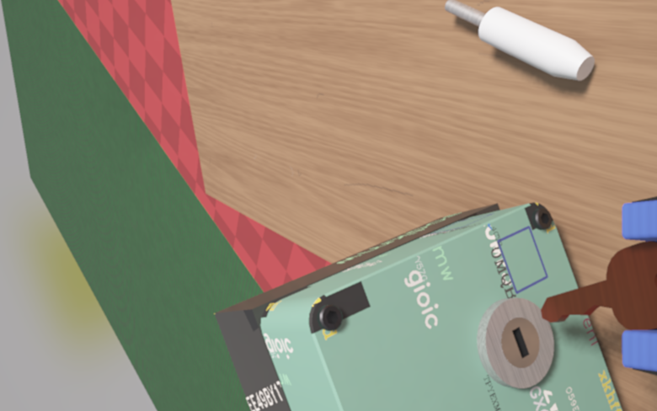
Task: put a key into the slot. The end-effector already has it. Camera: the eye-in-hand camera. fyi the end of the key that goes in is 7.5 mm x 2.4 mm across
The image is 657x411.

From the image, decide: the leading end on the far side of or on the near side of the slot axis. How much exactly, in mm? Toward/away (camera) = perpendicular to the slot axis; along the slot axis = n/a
far side, 1.9 mm
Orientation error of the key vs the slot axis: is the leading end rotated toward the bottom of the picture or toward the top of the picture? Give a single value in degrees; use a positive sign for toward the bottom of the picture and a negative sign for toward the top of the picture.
8.3
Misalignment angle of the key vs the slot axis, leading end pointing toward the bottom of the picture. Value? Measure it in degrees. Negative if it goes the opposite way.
8.3
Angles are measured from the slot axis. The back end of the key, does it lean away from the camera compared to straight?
No
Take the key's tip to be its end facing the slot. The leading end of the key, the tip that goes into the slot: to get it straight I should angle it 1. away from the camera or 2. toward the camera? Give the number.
2
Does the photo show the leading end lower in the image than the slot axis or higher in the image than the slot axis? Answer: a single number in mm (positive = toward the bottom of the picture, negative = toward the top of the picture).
-7.3
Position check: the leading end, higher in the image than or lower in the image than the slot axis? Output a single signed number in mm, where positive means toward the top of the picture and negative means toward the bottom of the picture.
7.3
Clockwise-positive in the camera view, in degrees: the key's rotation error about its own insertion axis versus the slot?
21.8°
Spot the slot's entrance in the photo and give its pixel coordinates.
(520, 342)
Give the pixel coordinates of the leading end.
(545, 314)
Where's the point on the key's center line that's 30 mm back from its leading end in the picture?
(635, 289)
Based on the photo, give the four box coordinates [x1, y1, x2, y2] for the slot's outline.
[511, 326, 529, 358]
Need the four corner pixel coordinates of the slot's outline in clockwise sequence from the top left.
(511, 330), (519, 326), (529, 354), (522, 358)
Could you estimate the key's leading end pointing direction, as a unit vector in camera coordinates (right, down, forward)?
[-0.33, 0.28, 0.90]
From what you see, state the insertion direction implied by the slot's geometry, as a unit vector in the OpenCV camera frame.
[-0.42, 0.13, 0.90]
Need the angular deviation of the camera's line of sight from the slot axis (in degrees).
43.9 degrees
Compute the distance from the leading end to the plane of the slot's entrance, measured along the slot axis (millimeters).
7.5 mm
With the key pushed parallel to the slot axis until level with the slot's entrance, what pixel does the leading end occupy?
(524, 315)
